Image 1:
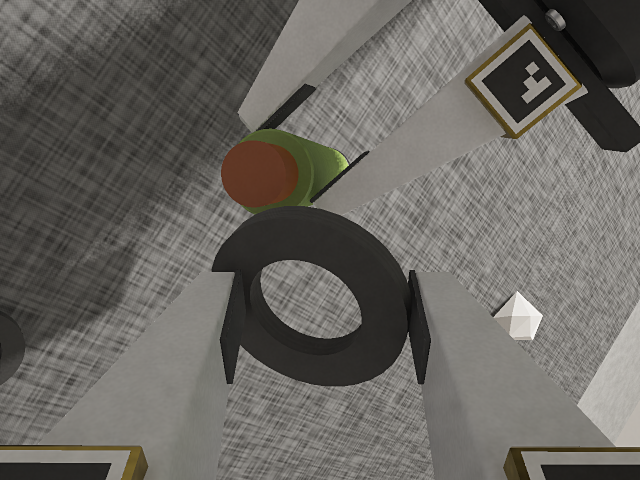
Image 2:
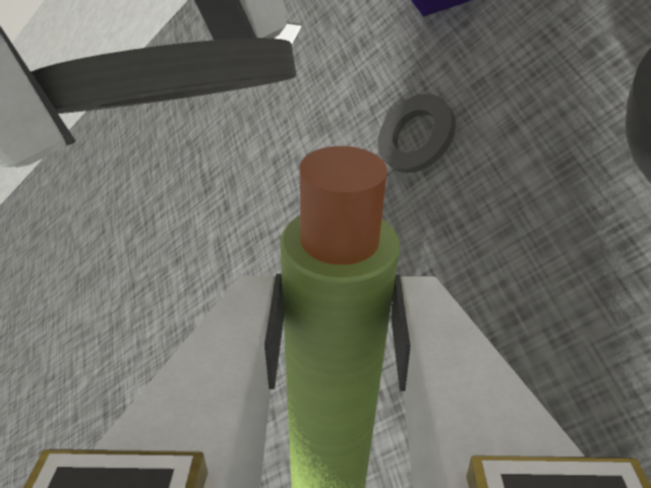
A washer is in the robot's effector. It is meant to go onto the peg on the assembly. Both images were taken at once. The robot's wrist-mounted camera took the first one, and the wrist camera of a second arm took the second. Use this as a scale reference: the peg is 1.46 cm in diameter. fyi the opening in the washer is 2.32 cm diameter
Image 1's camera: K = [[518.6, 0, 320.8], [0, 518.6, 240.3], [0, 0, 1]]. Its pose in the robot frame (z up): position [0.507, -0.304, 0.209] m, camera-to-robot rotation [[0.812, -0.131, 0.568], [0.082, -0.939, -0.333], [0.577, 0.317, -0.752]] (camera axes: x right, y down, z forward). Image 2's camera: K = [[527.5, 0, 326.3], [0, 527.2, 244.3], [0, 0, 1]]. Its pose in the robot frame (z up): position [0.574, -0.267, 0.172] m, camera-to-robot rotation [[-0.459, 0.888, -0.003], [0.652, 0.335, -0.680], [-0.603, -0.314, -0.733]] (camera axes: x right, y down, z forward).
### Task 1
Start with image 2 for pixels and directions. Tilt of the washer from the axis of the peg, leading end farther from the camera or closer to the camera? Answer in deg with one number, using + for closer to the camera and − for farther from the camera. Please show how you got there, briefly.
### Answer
If it were straight, the washer would be seen about 66° from end-on
It's seen about 92° from end-on
Its back end leans 92 - 66 = 26° farther from the camera, so its leading end points closer to the camera
So: +26

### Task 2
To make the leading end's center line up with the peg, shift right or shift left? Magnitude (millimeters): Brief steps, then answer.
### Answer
Leading end at (173, 95), peg at (343, 167)
Gap along the axis ≈ 9.7 mm
Pushed straight on, it lands at (182, 148)
Its miss has a component of 159.4 px left
Scale that way ≈ 5.91 px/mm
Offset = 159.4 / 5.91 = 27.0 mm
So: Right, 27.0 mm

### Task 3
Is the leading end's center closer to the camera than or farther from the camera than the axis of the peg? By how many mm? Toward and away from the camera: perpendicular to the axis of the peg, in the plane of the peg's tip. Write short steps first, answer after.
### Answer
Image 2: leading end at (173, 95), peg at (343, 167)
Image 1: leading end at (312, 294), peg at (253, 174)
Let g be the gap along the axis, d the offset away from image 2's camera, and s the offset to the right in image 2
s ≈ -27.0 mm
In image 2 it looks 10.3 mm out along the axis: 0.85 g + 0.51 d + 0.09 s = 10.3
In image 1 it looks 24.4 mm across the axis (down is positive): 0.75 d - 0.66 s = 24.4
Solving: g = 9.7 mm, d = 8.8 mm
So: Farther, 8.8 mm

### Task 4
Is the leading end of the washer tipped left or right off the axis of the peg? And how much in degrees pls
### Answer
Right, 6°
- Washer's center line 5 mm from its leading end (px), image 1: (304, 309)
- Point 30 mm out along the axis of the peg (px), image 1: (203, 175)
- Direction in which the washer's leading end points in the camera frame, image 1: [0.31, -0.50, 0.81]
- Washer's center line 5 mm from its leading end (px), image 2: (165, 63)
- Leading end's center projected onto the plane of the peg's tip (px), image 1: (319, 284)

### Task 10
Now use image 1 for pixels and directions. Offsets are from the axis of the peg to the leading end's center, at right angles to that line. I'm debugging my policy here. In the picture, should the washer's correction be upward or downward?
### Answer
Upward

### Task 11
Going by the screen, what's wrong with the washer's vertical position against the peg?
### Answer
It's low
